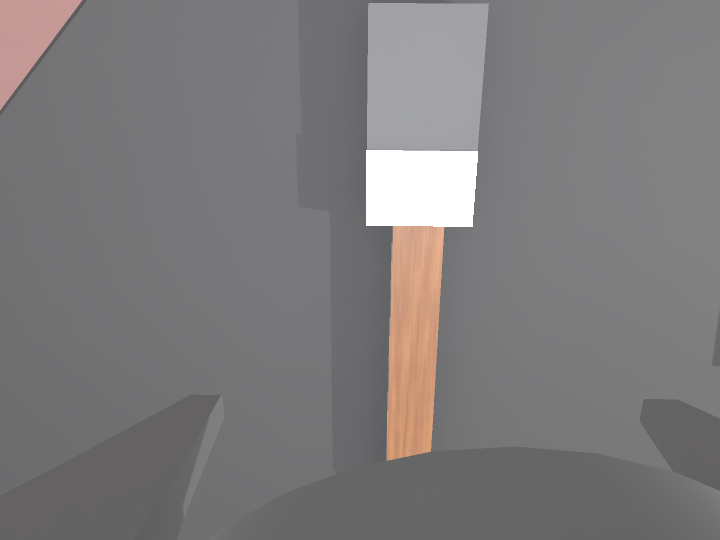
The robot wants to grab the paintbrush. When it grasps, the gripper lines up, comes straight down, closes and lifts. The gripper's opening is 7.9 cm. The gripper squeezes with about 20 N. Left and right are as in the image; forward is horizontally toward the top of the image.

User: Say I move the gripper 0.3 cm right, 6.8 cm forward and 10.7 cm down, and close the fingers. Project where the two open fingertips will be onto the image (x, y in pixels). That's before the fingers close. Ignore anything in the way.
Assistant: [298, 46] and [539, 43]

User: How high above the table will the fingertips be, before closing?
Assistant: 0.5 cm

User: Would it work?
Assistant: Yes.

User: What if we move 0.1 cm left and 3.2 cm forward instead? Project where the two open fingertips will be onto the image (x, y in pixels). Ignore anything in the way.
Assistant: [201, 243] and [667, 243]

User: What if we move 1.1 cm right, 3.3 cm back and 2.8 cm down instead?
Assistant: [305, 454] and [614, 458]
